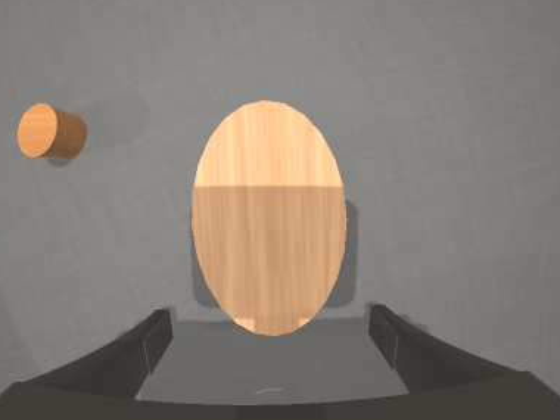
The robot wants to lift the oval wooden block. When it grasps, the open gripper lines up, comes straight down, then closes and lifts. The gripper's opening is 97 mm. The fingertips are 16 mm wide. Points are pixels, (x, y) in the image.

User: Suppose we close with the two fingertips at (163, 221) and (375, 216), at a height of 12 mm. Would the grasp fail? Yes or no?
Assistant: No
